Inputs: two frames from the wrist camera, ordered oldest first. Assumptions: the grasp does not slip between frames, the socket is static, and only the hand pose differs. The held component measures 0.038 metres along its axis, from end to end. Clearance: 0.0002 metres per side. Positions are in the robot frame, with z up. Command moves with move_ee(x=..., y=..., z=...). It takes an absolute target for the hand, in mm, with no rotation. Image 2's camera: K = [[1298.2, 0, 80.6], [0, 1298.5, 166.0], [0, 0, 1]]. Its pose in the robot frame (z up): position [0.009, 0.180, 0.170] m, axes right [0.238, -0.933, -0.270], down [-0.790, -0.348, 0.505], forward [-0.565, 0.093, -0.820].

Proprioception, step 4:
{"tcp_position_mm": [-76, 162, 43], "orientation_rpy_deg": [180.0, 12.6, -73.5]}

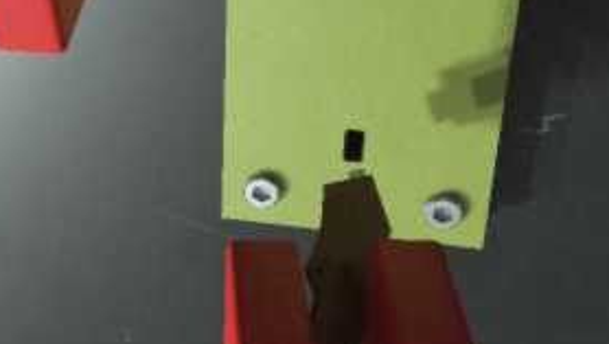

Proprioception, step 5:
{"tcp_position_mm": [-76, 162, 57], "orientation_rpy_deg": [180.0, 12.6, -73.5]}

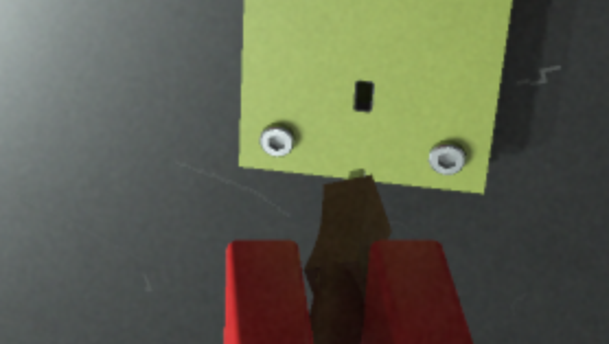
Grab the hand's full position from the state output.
[-76, 162, 57]

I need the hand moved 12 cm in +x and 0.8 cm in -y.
move_ee(x=44, y=154, z=57)
